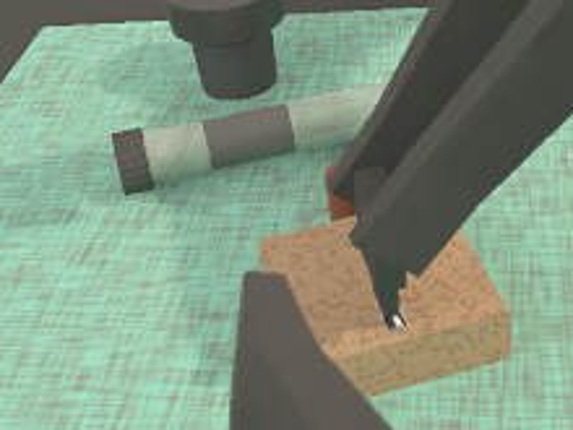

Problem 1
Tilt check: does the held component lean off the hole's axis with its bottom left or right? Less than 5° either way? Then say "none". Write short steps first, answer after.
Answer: Bottom at (386, 301)
30 mm back along its center line: (379, 216)
If it were straight, that would be at (375, 209)
The difference has a component of 2.8 px right
At about 4.07 px/mm, that's 2.8 / 4.07 = 0.7 mm
Its upper end leans asin(0.7 / 30) = 1° that way, so its bottom points left
Answer: none
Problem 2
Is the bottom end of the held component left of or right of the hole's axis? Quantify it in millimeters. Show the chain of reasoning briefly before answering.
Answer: Bottom at (386, 301), hole at (391, 313)
Gap along the axis ≈ 4.2 mm
Pushed straight in, it lands at (387, 314)
Its miss has a component of 3.6 px left
Scale that way ≈ 3.79 px/mm
Offset = 3.6 / 3.79 = 0.9 mm
Answer: 0.9 mm left
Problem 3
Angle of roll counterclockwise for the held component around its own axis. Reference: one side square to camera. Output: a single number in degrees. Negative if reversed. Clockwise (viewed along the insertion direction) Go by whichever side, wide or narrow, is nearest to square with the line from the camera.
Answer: 12
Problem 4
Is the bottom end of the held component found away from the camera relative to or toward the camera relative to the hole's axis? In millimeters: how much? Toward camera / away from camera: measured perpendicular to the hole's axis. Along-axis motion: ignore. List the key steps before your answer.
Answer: Bottom at (386, 301), hole at (391, 313)
Gap along the axis ≈ 4.2 mm
Pushed straight in, it lands at (387, 314)
Its miss has a component of 0.6 px toward the camera
Scale that way ≈ 2.5 px/mm
Offset = 0.6 / 2.5 = 0.2 mm
Answer: 0.2 mm toward
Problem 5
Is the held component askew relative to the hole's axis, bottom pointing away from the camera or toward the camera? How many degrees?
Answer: 6° away
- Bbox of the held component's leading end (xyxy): [372, 284, 400, 320]
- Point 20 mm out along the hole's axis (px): (384, 253)
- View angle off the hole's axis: 49°
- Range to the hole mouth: 29.5 cm
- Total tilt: 6°
